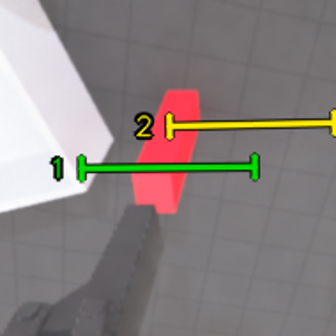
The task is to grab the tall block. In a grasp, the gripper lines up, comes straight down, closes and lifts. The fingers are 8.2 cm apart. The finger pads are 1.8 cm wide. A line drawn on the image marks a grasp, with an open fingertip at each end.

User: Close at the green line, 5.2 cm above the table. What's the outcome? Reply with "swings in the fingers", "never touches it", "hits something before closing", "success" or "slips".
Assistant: success
